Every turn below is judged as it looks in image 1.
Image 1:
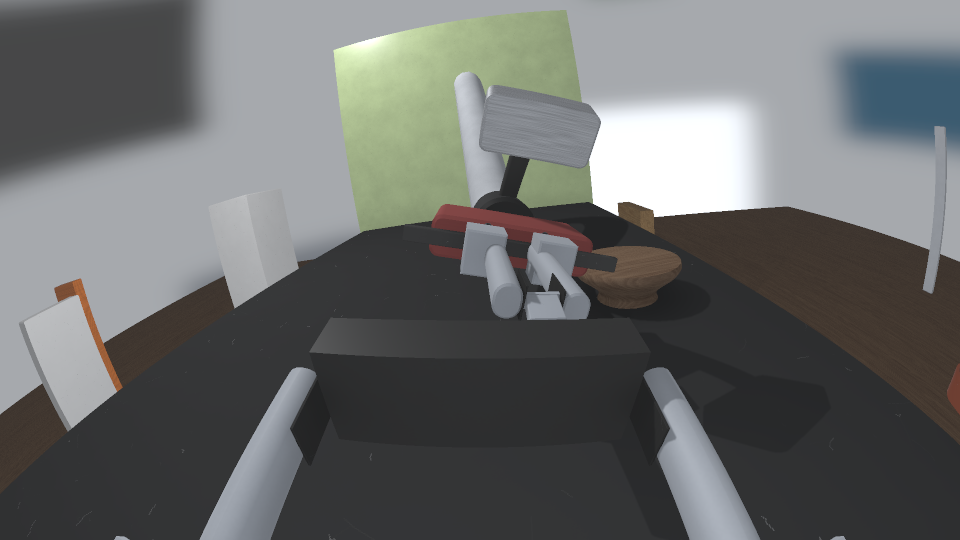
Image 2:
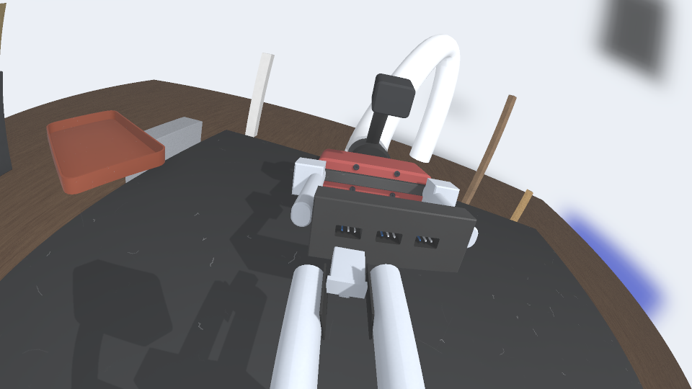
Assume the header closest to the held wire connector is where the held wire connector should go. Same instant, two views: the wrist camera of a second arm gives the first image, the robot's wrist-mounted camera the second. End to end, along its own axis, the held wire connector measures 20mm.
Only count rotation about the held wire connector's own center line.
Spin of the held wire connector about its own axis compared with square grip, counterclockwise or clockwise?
counterclockwise
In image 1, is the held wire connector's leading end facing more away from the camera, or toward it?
toward
